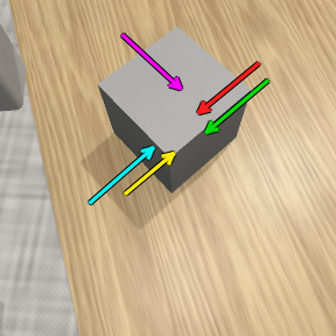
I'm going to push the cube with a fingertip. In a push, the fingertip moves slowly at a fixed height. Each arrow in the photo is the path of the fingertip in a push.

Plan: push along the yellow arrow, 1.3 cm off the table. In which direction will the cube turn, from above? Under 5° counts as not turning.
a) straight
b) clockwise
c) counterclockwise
c
